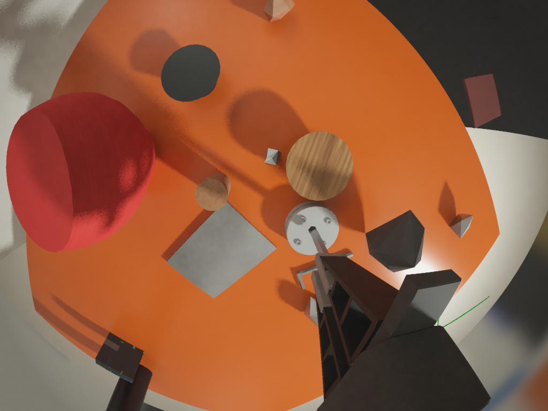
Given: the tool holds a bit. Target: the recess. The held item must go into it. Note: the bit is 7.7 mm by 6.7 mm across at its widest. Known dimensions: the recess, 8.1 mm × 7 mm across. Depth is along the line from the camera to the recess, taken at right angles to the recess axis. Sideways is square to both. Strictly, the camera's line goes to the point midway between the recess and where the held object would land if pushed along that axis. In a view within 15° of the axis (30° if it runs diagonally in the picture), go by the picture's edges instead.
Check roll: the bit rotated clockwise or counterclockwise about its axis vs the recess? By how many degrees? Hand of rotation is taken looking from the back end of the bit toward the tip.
Can't tell exactly from this view: somewhere between 16° clockwise and 15° counterclockwise. I'd look again from closer, or from another side.

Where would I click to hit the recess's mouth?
[312, 230]

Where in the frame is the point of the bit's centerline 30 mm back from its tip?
[322, 251]

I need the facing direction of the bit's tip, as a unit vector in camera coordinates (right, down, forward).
[-0.03, -0.32, 0.95]

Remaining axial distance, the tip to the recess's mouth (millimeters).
7.1 mm

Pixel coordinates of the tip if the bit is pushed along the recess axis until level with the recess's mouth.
[312, 230]
